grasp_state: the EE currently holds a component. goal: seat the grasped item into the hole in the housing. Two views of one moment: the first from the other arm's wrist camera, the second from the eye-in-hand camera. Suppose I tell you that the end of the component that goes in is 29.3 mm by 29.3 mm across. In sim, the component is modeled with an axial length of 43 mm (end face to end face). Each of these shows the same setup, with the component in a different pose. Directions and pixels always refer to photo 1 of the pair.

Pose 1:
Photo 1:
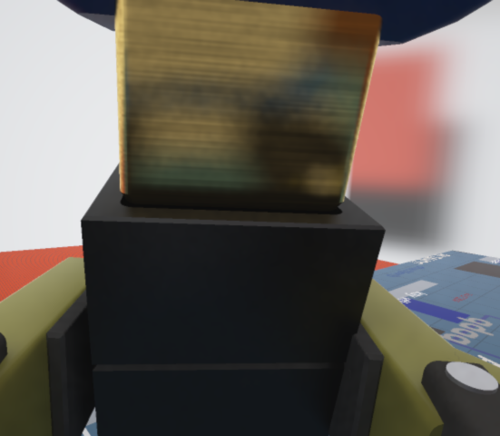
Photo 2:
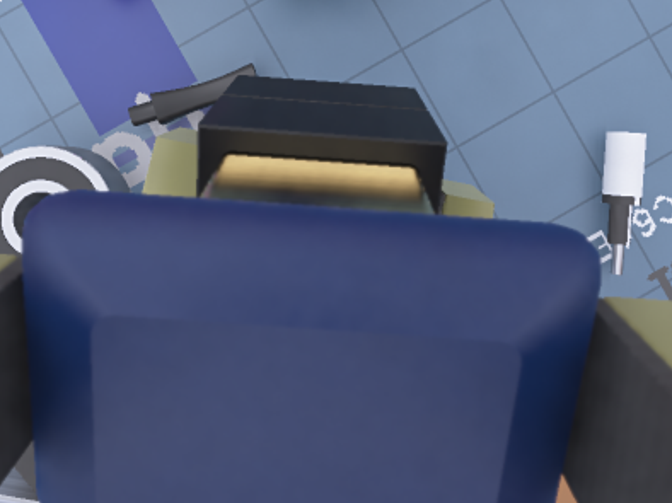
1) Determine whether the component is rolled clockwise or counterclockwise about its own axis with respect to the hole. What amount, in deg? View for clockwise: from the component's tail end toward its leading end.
0°

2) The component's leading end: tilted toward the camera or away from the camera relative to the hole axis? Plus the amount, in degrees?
0°

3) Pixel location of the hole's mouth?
(224, 177)

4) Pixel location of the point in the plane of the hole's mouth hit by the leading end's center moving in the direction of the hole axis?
(224, 178)

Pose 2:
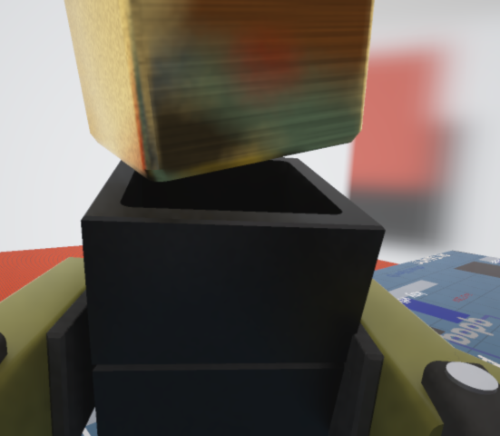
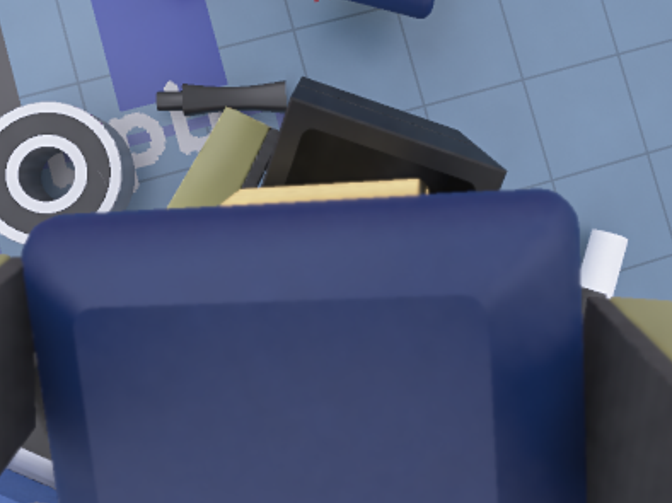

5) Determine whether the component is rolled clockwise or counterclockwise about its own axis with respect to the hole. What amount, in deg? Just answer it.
Counterclockwise, 24°

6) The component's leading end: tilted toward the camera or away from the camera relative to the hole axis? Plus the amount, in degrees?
Away, 1°

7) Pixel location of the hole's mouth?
(224, 177)

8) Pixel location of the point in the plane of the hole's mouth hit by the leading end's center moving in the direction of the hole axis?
(209, 186)

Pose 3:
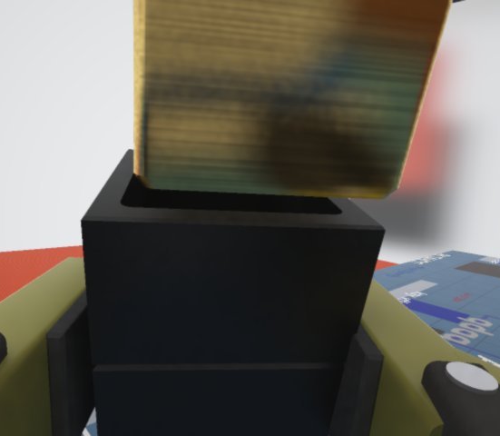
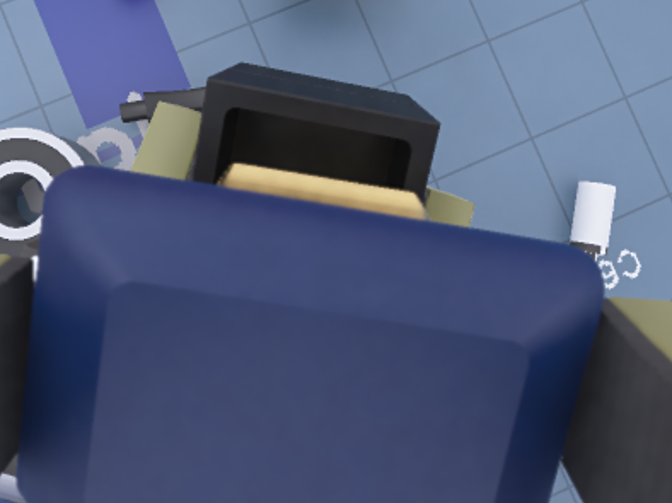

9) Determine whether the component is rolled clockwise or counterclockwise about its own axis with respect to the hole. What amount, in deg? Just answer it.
Counterclockwise, 1°

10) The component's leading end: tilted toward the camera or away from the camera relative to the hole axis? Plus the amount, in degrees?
0°

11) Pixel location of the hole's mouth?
(224, 177)

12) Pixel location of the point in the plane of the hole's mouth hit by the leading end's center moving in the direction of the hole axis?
(244, 192)
